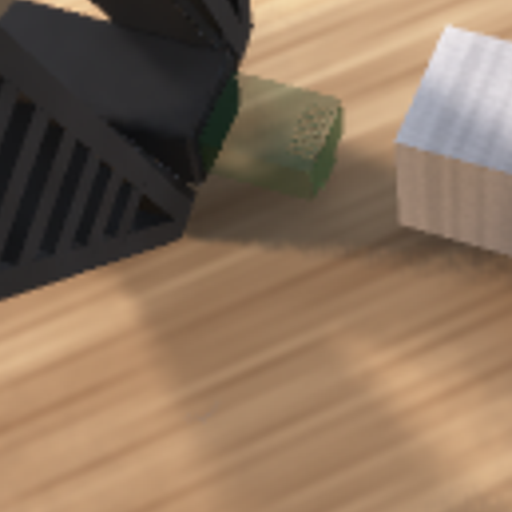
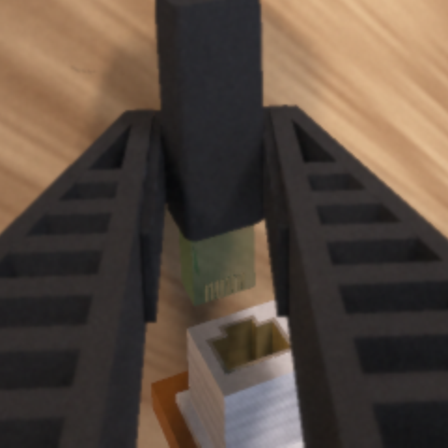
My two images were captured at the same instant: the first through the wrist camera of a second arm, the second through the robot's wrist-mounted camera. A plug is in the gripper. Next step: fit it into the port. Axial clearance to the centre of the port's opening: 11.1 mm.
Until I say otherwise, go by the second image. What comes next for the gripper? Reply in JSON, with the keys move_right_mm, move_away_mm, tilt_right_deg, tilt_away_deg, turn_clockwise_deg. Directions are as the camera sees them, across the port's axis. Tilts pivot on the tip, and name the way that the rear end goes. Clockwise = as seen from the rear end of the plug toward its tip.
{"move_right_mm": 5.7, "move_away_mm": -2.1, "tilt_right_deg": 1, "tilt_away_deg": 2, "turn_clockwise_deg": -1}
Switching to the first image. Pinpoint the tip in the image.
[328, 150]
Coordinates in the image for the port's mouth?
[422, 126]
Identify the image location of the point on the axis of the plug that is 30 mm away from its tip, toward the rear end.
[110, 91]
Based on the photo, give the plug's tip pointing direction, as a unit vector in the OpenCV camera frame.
[0.94, 0.27, -0.20]
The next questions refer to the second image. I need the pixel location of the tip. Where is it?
[218, 285]
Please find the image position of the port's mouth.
[251, 344]
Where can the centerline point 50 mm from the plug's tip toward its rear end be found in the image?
[208, 27]
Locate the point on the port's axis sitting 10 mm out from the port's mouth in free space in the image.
[250, 298]
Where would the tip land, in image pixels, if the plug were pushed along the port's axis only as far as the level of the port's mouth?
[219, 336]
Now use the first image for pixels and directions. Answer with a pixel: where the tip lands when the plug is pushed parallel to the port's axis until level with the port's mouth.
[411, 173]
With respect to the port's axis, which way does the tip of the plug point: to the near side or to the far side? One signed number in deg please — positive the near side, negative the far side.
-2
